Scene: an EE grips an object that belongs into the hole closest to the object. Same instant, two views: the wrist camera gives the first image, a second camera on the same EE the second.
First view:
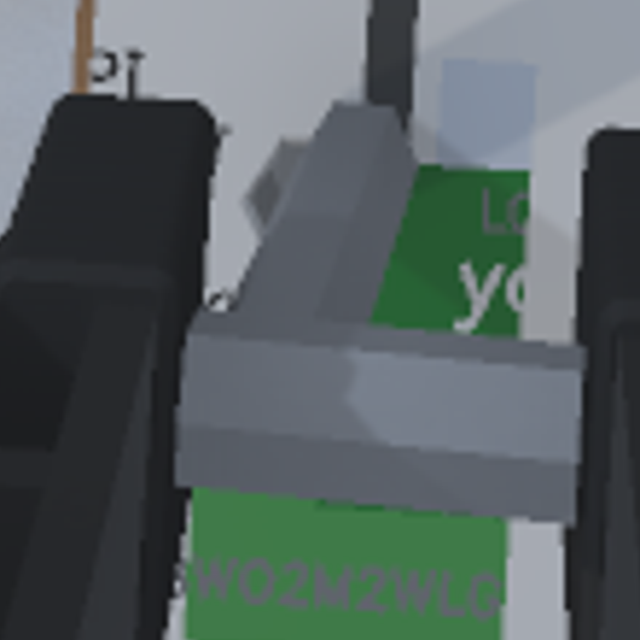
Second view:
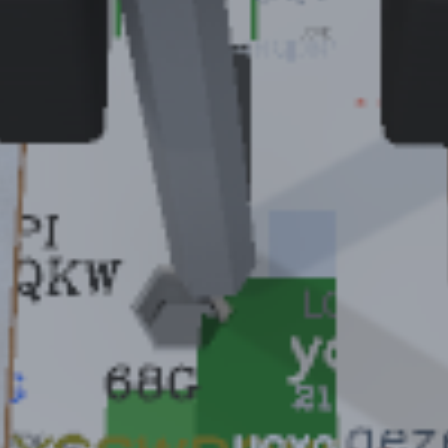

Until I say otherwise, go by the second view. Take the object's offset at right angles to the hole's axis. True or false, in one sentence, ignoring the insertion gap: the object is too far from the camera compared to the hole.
True, it is too far from the camera.
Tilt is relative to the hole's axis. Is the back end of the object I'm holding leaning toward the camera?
No.
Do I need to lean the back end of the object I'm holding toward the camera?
Yes.
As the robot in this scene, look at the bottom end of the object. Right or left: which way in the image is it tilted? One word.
right
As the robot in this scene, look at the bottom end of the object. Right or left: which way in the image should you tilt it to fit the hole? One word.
left
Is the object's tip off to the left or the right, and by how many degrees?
The right, 4°
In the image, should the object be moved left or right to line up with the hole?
Left
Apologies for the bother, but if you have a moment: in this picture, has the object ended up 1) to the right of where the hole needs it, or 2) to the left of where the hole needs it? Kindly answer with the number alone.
1
